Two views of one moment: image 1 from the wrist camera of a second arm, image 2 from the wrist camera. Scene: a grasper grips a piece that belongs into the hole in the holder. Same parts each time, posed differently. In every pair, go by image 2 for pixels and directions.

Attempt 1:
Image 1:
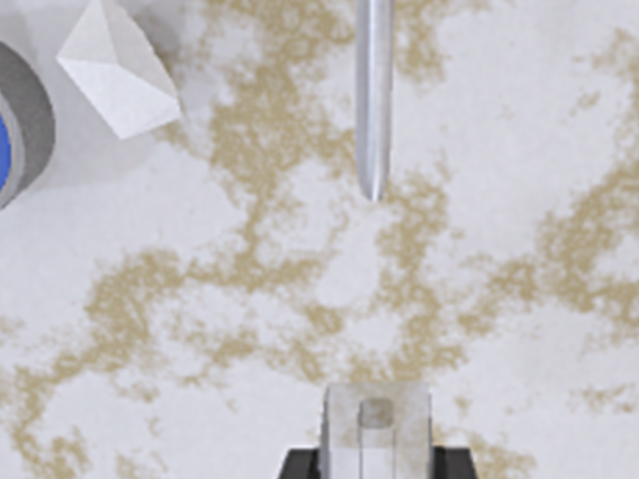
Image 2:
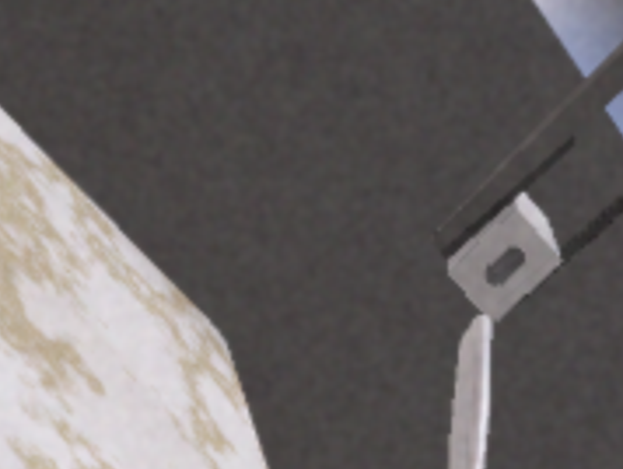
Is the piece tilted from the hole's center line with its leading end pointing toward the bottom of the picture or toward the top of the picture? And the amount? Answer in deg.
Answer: down, 1 deg

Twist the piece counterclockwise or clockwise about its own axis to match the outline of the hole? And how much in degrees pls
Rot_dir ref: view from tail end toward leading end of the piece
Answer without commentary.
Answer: clockwise, 17 deg

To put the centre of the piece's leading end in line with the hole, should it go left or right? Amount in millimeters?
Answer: right, 6.3 mm

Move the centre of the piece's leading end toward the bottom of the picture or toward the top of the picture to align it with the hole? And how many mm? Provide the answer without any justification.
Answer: up, 6.2 mm

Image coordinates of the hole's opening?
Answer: (504, 266)

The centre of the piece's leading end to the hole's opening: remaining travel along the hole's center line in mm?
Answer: 27.3 mm

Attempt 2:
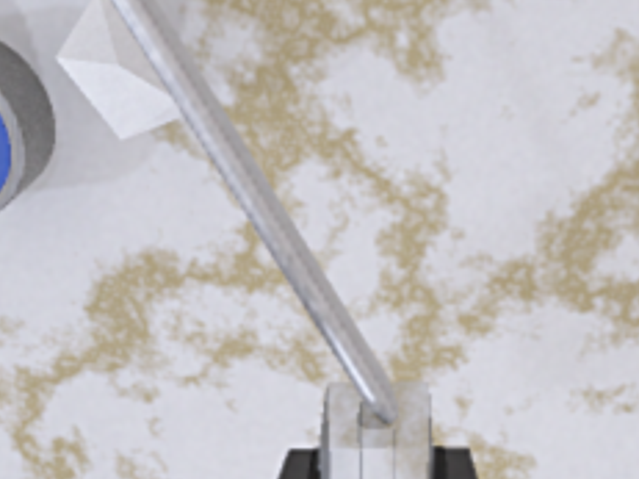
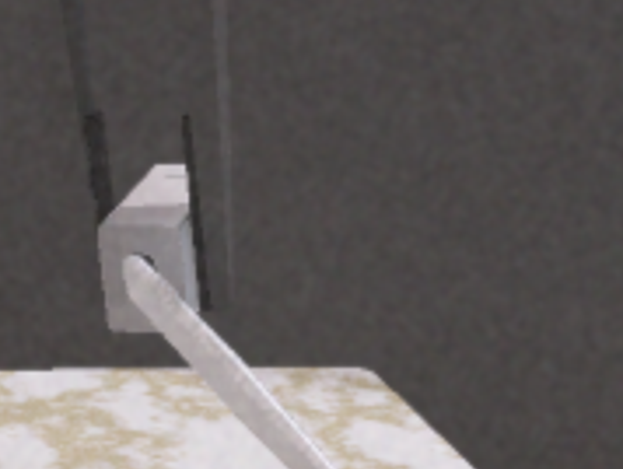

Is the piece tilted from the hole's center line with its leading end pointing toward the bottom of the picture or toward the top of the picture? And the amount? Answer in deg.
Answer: up, 1 deg

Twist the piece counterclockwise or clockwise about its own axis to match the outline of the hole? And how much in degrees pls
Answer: 0 deg

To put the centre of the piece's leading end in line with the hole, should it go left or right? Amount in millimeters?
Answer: right, 2.1 mm

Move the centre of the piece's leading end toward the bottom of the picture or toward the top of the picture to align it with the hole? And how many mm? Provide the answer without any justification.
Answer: down, 1.8 mm

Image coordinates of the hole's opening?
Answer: (143, 280)

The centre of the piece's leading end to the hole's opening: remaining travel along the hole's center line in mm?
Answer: 0.7 mm

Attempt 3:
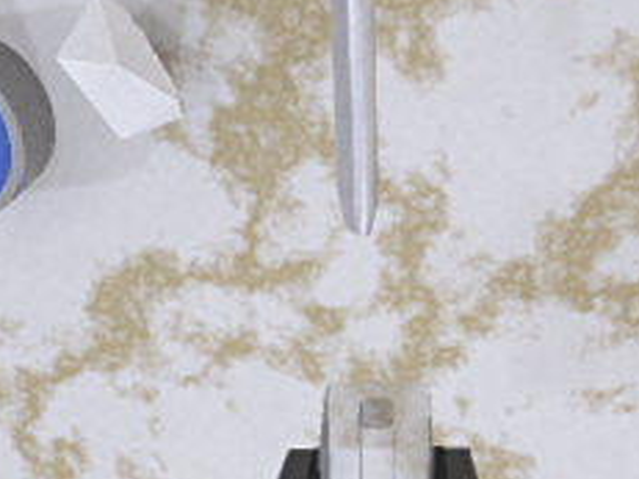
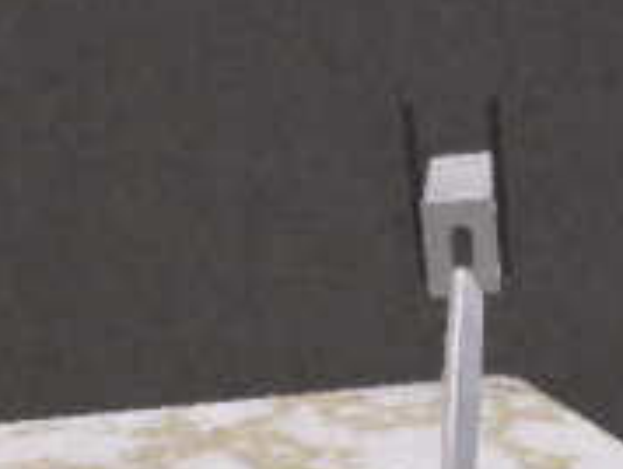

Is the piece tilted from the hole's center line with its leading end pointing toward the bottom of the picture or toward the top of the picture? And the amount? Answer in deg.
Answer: 0 deg

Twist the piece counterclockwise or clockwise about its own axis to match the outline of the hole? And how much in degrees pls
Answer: clockwise, 24 deg

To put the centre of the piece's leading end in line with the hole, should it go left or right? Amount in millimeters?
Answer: left, 1.8 mm

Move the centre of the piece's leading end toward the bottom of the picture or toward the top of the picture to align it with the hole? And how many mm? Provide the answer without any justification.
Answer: down, 0.5 mm

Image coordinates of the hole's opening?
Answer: (461, 248)

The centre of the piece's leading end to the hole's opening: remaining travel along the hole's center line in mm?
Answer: 25.6 mm
